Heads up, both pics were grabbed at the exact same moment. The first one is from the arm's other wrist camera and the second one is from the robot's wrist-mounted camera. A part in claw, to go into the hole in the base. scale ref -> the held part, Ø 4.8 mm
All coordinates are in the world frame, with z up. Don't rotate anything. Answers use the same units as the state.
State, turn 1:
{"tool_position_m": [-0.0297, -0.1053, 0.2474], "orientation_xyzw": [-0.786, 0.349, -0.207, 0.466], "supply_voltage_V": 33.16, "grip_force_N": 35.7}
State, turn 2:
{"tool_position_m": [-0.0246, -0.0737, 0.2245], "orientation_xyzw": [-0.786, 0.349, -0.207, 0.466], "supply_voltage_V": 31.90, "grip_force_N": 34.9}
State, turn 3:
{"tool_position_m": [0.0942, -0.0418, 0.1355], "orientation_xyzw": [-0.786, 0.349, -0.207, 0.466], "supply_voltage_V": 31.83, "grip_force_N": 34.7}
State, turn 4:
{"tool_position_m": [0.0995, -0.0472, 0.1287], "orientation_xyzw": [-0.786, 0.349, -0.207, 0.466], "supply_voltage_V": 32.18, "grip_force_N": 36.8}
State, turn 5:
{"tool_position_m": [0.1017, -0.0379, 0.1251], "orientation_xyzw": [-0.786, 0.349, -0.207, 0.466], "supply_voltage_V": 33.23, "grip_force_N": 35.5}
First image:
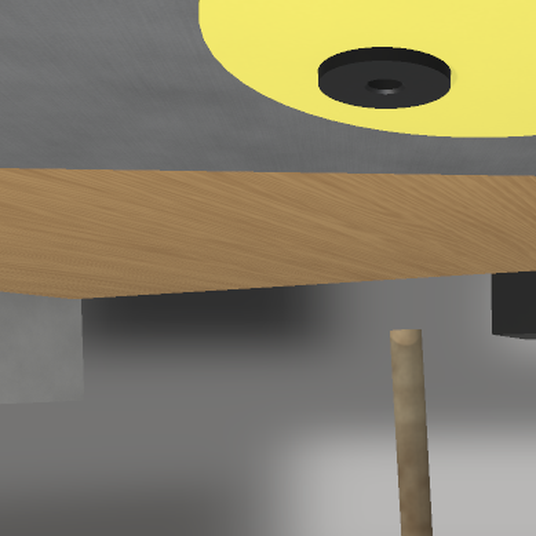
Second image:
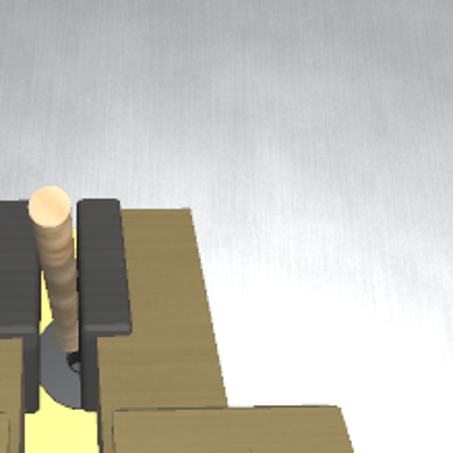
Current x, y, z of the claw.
[0.1017, -0.0379, 0.1251]
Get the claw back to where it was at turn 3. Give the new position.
[0.0942, -0.0418, 0.1355]
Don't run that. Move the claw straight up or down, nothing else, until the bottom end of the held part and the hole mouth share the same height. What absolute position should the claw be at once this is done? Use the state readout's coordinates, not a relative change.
[0.1017, -0.0379, 0.0881]
